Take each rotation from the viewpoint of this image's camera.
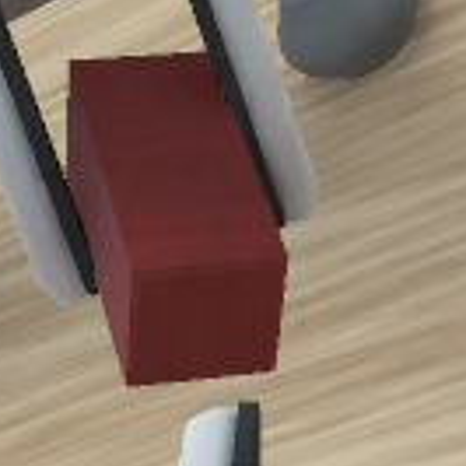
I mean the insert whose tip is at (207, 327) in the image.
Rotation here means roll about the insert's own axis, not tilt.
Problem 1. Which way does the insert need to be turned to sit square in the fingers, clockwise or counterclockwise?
Counterclockwise
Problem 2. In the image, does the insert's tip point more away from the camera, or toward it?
Toward
